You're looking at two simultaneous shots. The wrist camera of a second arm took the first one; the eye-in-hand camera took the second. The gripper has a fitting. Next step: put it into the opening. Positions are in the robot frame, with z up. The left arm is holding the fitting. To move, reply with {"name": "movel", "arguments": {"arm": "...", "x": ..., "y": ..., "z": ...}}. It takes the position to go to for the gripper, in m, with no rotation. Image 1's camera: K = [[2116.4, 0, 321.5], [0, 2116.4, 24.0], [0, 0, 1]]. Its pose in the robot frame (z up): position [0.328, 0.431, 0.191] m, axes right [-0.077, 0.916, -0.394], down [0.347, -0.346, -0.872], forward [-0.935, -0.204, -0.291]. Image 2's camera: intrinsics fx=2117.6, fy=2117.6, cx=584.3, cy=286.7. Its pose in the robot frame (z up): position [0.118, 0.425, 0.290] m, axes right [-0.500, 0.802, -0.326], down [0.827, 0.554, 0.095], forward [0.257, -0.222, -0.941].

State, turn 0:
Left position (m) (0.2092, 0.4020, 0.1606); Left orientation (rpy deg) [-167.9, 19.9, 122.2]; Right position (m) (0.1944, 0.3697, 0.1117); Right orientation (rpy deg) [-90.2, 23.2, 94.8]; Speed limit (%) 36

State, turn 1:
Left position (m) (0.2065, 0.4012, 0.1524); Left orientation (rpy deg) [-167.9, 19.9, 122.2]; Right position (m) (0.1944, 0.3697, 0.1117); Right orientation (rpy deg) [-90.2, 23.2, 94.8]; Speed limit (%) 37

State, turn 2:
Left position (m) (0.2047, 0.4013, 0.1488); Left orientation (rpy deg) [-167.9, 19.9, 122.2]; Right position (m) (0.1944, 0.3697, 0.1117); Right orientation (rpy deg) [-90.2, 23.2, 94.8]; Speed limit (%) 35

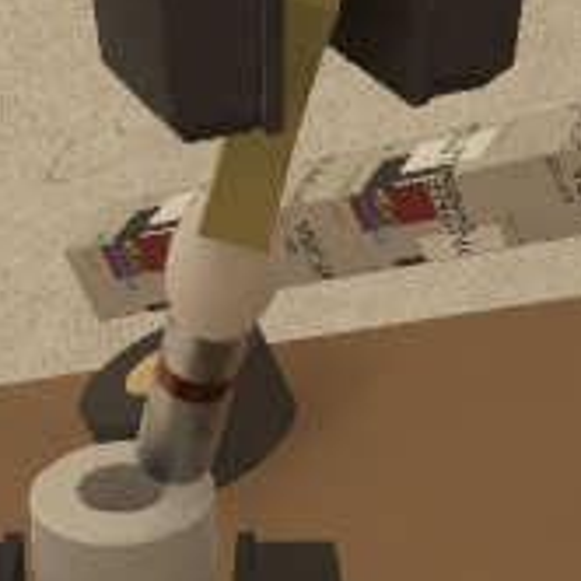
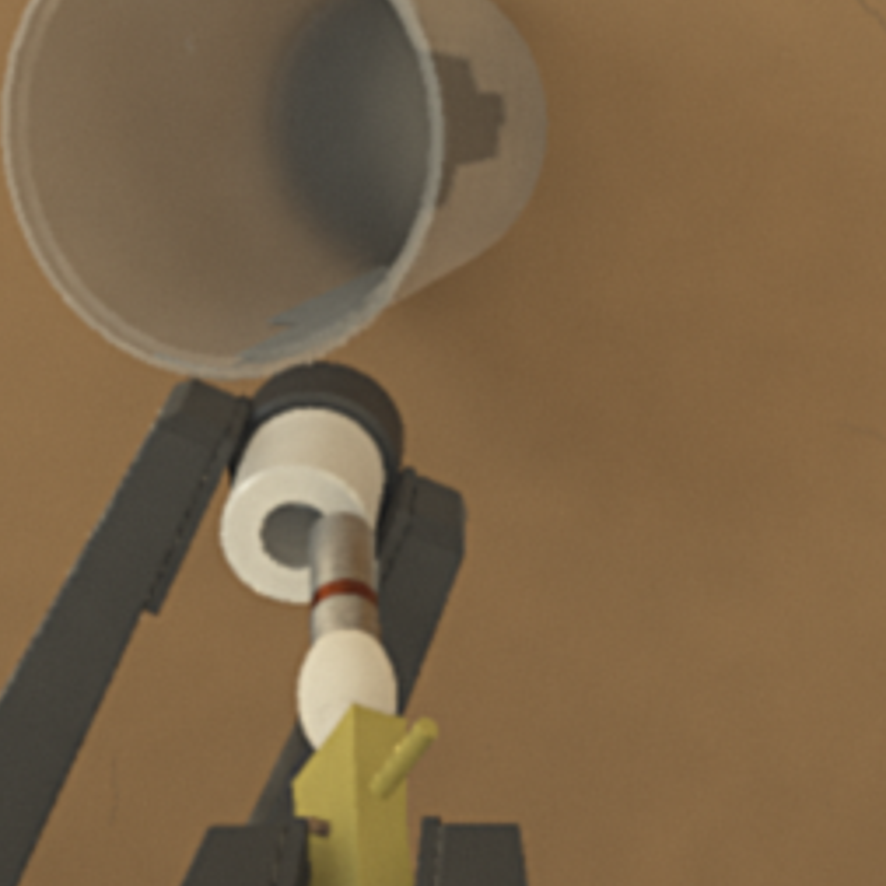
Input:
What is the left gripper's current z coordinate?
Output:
0.1488

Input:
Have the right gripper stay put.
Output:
{"name": "movel", "arguments": {"arm": "right", "x": 0.1944, "y": 0.3697, "z": 0.1117}}

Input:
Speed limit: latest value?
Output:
35%

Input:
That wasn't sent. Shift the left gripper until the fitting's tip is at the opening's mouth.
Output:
{"name": "movel", "arguments": {"arm": "left", "x": 0.2073, "y": 0.3978, "z": 0.1491}}
